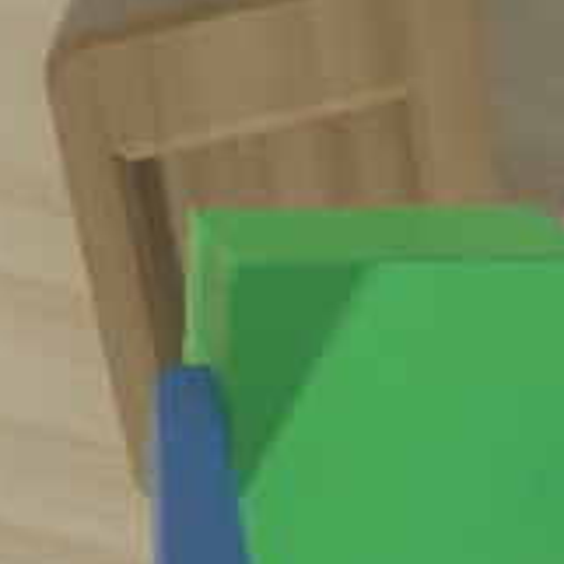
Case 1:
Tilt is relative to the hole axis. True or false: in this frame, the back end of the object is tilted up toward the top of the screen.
True
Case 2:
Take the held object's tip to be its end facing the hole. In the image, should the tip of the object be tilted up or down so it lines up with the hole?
up
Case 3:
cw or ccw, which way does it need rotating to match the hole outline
ccw
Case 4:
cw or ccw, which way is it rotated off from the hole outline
cw
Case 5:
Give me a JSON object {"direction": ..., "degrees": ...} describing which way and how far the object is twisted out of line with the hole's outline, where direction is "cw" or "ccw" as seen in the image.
{"direction": "cw", "degrees": 13}
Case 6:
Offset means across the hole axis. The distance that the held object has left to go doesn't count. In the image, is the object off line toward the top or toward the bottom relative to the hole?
Toward the top
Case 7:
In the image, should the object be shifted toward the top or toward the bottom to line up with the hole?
Toward the bottom
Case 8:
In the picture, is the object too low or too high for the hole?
It's too high in the picture.
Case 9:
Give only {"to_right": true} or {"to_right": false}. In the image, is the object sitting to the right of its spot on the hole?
{"to_right": false}
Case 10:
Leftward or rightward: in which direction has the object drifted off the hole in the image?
Leftward
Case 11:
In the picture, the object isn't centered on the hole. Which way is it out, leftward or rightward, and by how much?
Leftward, 3.3 mm
